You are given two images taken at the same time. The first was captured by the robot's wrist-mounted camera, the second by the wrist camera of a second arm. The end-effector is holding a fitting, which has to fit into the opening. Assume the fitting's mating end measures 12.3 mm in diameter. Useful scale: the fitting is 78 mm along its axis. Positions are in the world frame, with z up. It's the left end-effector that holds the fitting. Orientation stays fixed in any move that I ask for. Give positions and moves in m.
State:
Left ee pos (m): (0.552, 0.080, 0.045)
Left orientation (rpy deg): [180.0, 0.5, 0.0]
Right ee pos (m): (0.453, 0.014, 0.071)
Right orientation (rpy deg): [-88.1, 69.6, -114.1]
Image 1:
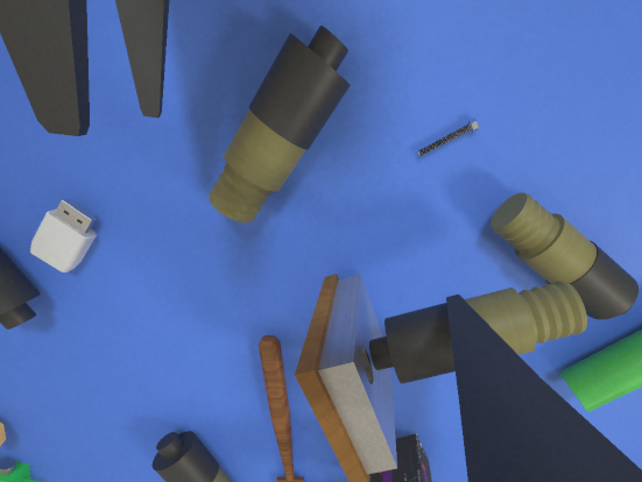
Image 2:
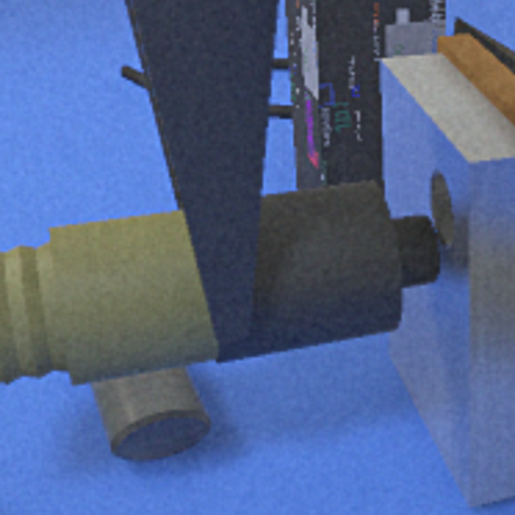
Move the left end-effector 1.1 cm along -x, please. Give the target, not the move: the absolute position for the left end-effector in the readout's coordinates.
(0.541, 0.080, 0.045)
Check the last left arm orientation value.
[180.0, 0.5, 0.0]
